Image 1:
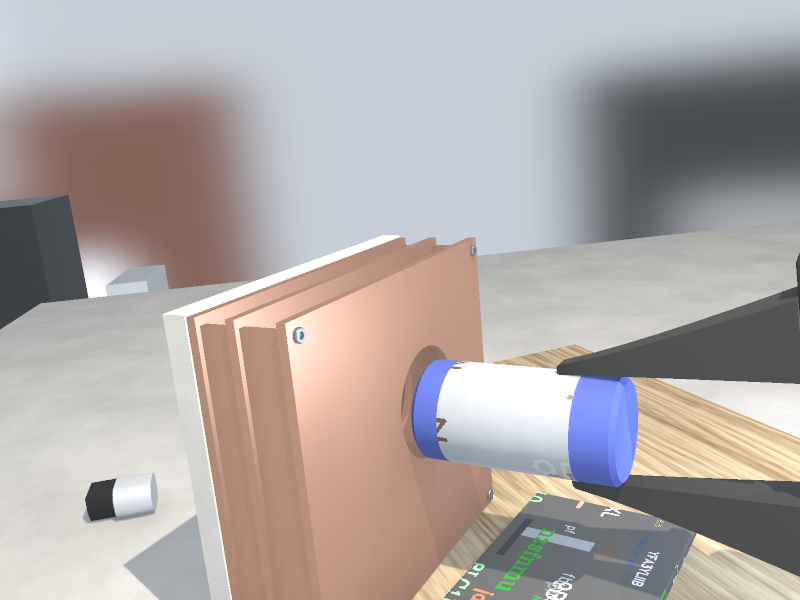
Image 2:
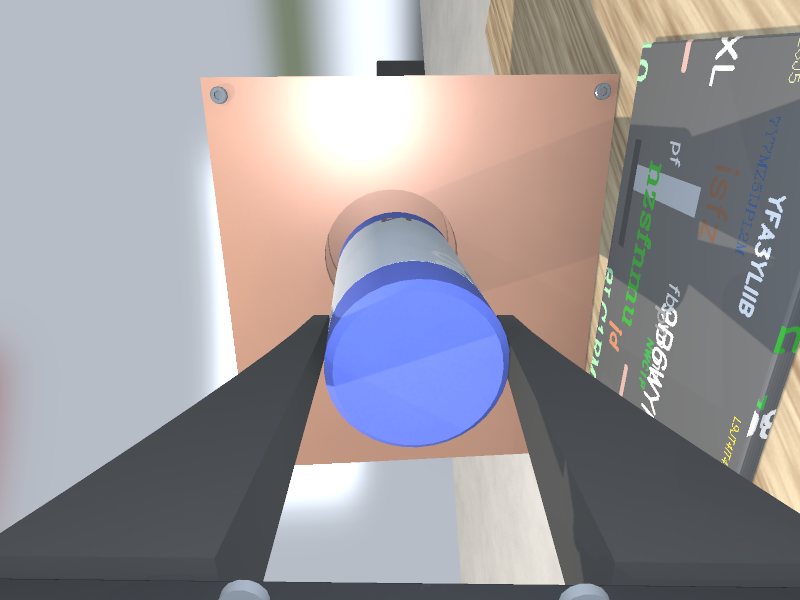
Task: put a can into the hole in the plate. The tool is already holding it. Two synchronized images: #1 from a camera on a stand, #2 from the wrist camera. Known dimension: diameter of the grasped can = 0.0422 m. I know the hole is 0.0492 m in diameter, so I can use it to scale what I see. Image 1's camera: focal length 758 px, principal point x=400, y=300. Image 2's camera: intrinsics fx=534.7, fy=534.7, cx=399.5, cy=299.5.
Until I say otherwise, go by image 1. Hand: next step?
Shift the can 3 mm up in the image and 3 mm away from the camera. Then guide it straight in.
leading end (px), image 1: x=432, y=407
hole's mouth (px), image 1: x=428, y=401
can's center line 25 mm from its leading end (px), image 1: x=486, y=414
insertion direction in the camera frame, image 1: [-0.87, -0.04, 0.49]
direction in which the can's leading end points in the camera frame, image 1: [-0.87, -0.04, 0.49]
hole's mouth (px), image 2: x=391, y=256
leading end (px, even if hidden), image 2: x=395, y=268
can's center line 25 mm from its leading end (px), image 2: x=400, y=289
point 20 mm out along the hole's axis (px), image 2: x=394, y=271
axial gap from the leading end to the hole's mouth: 4 mm
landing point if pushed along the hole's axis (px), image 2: x=395, y=265
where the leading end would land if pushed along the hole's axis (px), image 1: x=425, y=407
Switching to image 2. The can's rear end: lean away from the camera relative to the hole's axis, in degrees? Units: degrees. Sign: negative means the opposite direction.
0
